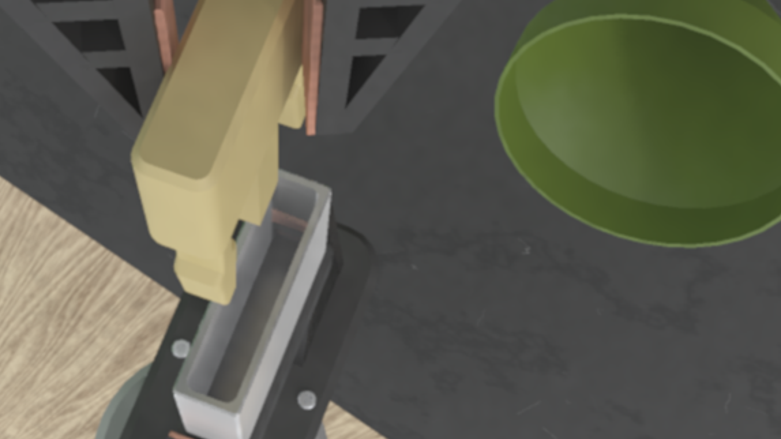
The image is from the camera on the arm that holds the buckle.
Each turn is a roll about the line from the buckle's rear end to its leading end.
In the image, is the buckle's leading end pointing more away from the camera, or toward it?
Away
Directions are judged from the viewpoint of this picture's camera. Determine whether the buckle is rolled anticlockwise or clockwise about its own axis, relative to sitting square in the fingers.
Clockwise
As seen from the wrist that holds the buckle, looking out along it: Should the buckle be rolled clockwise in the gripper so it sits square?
No
